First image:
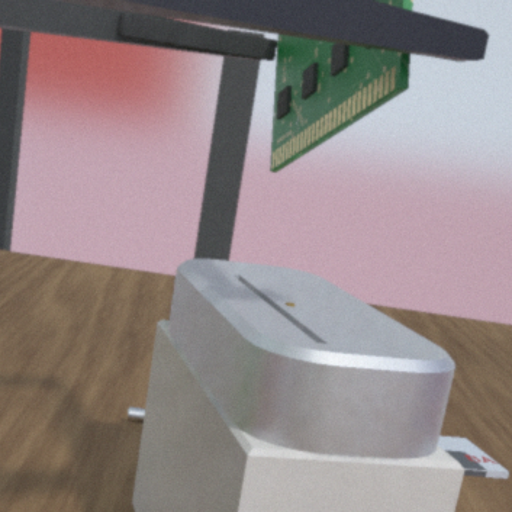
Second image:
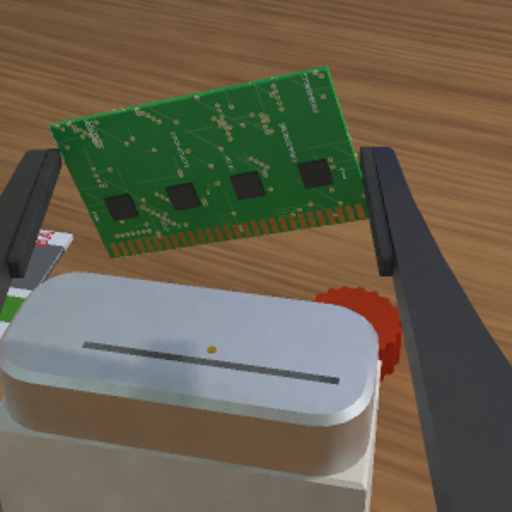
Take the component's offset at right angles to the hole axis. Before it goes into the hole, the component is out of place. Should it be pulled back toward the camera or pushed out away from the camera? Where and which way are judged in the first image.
Pushed out

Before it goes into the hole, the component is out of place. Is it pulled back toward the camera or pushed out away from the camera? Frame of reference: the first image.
Pulled back

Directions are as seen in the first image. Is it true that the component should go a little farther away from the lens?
Yes

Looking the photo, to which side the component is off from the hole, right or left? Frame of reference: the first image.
Right

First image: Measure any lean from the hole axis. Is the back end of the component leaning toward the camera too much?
No

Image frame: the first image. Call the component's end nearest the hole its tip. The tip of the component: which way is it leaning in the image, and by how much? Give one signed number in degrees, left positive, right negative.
-7°

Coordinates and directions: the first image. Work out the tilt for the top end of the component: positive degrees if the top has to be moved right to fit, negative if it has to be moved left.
+7°
